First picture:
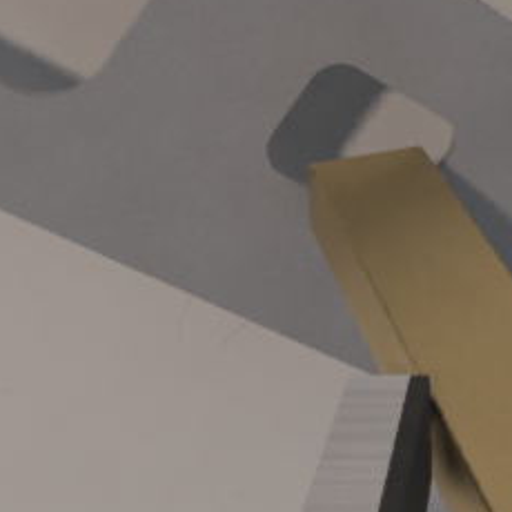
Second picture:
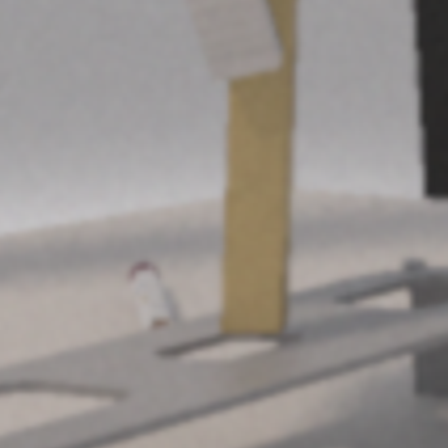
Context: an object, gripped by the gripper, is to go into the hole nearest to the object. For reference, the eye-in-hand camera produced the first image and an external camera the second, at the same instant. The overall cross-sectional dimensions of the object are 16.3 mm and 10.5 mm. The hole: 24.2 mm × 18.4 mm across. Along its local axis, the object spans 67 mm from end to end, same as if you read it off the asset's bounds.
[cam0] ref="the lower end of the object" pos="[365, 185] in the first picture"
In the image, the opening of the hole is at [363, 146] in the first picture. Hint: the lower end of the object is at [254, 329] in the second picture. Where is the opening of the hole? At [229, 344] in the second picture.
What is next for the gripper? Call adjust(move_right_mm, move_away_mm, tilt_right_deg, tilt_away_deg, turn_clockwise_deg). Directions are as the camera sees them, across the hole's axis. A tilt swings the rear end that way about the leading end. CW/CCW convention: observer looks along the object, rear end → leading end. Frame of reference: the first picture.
adjust(2.1, -4.3, -3, -6, 37)
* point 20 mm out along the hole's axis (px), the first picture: [396, 213]
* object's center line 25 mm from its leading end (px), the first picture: [426, 289]
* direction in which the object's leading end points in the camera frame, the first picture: [-0.40, -0.44, 0.80]
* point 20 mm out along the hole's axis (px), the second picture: [221, 235]
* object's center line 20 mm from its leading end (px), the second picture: [258, 218]
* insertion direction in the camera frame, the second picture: [0.03, 0.99, 0.13]
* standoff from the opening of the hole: 2.6 mm
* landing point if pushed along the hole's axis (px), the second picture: [255, 343]
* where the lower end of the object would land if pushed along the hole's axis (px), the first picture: [361, 177]

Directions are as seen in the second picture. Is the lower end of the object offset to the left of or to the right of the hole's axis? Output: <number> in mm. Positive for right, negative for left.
4.7
